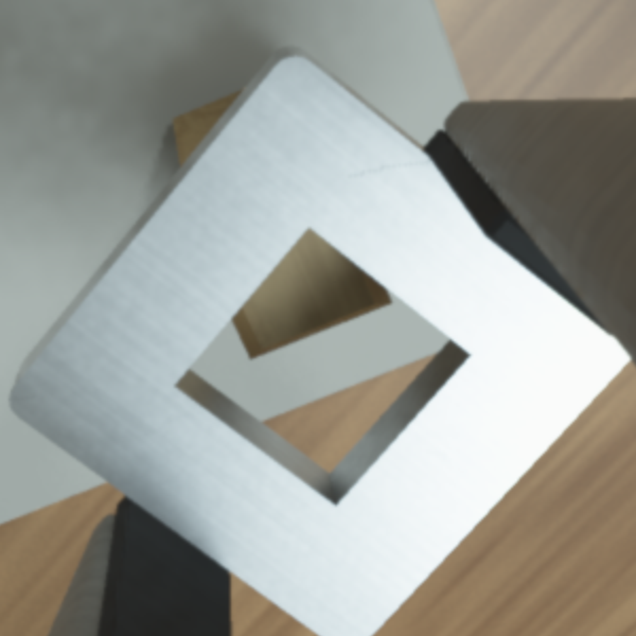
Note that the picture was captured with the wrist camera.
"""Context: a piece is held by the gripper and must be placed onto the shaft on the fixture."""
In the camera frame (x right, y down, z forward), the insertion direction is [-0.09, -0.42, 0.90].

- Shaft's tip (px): (296, 278)
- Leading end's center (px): (317, 343)
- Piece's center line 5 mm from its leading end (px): (321, 364)
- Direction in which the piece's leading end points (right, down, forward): [0.00, -0.25, 0.97]
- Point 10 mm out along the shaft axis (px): (313, 332)
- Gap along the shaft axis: 12 mm
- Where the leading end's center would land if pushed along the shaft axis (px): (297, 278)
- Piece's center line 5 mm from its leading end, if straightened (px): (326, 374)

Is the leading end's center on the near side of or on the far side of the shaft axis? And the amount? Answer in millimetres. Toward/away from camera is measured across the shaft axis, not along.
0 mm

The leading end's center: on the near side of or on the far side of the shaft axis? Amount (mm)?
0 mm

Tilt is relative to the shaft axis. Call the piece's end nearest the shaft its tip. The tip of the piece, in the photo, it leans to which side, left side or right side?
right

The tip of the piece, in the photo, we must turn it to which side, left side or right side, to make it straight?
left

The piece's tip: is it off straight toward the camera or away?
Away, by 11°.

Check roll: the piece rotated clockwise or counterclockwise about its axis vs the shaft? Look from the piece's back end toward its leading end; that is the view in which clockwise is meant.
Counterclockwise
